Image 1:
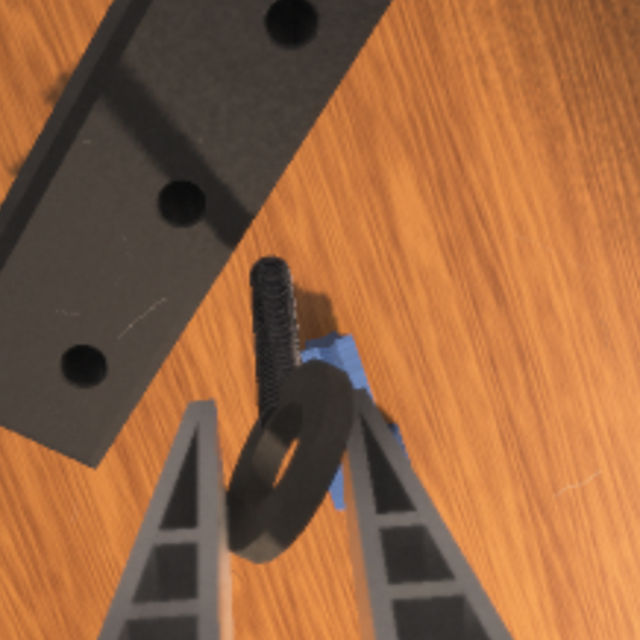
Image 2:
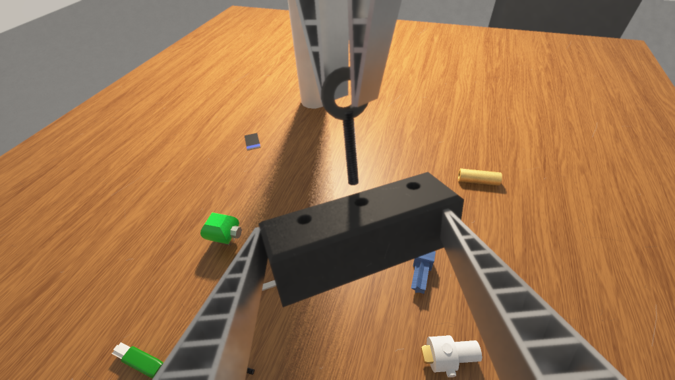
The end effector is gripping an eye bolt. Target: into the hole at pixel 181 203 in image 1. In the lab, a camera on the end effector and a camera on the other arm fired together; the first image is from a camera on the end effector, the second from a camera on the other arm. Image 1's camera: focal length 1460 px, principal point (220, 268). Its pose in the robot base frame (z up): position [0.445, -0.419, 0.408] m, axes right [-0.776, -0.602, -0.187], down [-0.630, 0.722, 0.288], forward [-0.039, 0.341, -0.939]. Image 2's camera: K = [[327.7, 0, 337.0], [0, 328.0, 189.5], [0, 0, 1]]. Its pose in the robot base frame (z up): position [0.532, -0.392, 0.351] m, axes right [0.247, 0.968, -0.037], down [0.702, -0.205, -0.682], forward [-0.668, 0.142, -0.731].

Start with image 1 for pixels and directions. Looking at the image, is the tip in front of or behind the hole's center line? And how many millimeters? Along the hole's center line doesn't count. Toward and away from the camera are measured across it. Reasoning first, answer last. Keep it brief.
Image 1: tip at (270, 273), hole at (181, 203)
Image 2: tip at (353, 182), hole at (361, 201)
Let g be the gap along the axis, d the offset away from image 1's camera, and s the offset to the right in image 1
s ≈ 10.2 mm
In image 1 it looks 7.8 mm out along the axis: 0.39 g + 0.92 d - 0.07 s = 7.8
In image 2 it looks 8.8 mm out along the axis: 0.81 g + 0.47 d + 0.35 s = 8.8
Solving: g = 1.4 mm, d = 8.6 mm
Final answer: Behind, 8.6 mm
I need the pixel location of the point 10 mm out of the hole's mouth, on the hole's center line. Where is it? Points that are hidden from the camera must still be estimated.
(179, 238)
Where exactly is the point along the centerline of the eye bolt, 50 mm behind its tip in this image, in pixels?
(292, 521)
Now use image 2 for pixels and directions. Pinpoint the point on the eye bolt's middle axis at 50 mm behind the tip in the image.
(343, 67)
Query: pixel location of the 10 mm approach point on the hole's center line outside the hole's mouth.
(359, 181)
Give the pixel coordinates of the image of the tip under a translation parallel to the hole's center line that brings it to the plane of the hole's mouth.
(353, 185)
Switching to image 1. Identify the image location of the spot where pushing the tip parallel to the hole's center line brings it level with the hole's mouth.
(269, 268)
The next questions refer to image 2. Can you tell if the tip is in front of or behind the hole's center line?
Behind
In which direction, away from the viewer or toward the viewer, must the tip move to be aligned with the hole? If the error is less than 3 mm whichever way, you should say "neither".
Toward
